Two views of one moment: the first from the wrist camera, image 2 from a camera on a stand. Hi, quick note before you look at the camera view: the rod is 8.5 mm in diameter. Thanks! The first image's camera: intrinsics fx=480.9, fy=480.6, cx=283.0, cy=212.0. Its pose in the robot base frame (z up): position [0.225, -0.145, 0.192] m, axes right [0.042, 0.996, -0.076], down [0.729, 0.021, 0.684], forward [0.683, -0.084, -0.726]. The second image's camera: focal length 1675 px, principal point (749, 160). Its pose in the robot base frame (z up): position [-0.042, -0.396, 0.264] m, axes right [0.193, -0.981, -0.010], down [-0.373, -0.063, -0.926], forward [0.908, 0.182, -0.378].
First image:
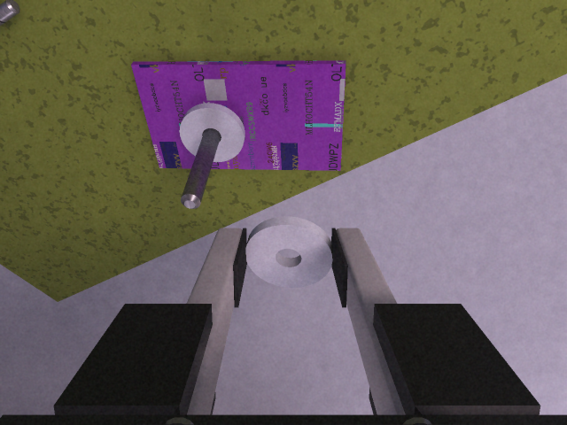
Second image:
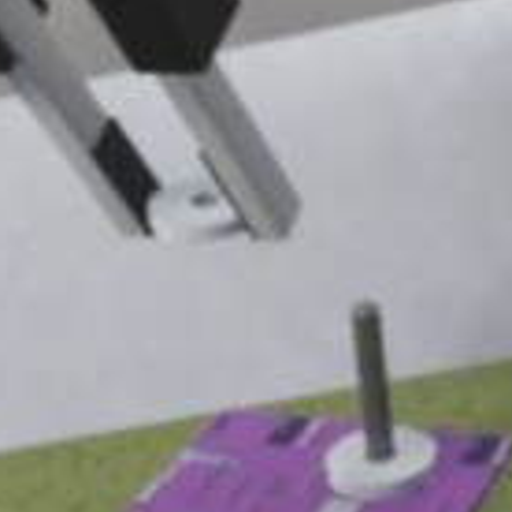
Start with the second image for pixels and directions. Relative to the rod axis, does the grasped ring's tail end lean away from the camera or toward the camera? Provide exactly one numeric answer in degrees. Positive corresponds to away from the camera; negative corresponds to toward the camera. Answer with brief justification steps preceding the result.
If it were straight, the grasped ring would be seen about 67° from end-on
It's seen about 63° from end-on
Its tail end leans 67 - 63 = 4° toward the camera, so its leading end points away from the camera
So: -4
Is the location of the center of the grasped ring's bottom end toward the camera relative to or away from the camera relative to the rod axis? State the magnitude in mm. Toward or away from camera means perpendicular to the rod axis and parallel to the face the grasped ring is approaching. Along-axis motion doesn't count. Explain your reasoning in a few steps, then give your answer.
The second image: leading end at (209, 215), rod at (364, 303)
The first image: leading end at (289, 248), rod at (189, 204)
Let g be the gap along the axis, d the offset away from the second image's camera, and s the offset to the right in the second image
s ≈ -39.4 mm
In the second image it looks 30.2 mm out along the axis: 0.9 g + 0.44 d + 0.02 s = 30.2
In the first image it looks 40.2 mm across the axis (right is positive): 0.78 d - 0.63 s = 40.2
Solving: g = 24.8 mm, d = 19.7 mm
So: Away, 19.7 mm
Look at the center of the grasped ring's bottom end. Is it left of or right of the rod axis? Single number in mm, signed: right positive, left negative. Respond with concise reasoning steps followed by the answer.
Leading end at (209, 215), rod at (364, 303)
Gap along the axis ≈ 24.7 mm
Pushed straight on, it lands at (221, 292)
Its miss has a component of 141.0 px left
Scale that way ≈ 3.58 px/mm
Offset = 141.0 / 3.58 = 39.4 mm
So: -39.4
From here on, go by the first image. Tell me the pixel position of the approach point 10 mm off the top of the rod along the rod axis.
(184, 221)
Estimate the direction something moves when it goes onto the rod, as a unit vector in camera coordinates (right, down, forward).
[0.08, -0.68, 0.73]
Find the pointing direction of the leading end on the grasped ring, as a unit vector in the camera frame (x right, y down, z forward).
[0.10, -0.63, 0.77]
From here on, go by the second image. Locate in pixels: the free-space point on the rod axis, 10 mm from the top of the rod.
(361, 271)
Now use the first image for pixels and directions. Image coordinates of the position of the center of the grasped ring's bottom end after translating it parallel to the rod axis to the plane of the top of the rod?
(293, 204)
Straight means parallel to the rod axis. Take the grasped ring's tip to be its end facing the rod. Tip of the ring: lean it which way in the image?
Left
